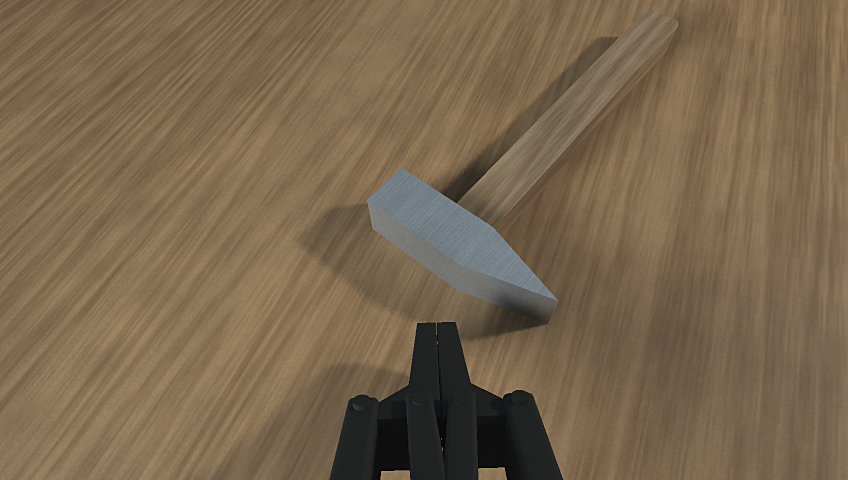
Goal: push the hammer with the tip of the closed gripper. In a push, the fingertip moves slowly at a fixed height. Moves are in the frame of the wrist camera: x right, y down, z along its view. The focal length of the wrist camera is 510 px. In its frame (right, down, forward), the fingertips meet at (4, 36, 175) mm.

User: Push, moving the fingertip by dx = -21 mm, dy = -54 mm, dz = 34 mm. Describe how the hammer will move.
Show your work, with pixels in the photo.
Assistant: The push goes from (437, 343) to (383, 195).
In the photo, it goes mostly up.
The center of mass is at (465, 223). Projected to the push's height, it's at (466, 217).
The push's line passes left of the center of mass.
Pushing up, left of the center of mass, turns it clockwise.
Answer: It slides, and turns clockwise by about 15° (seen from above).
